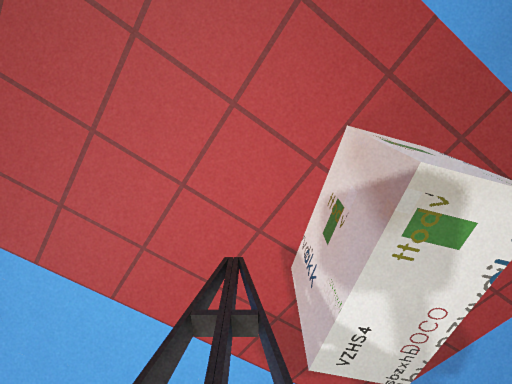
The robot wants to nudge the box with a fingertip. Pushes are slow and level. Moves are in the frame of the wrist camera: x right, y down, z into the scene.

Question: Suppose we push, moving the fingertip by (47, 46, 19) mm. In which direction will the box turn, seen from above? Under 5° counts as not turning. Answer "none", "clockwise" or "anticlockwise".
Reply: anticlockwise
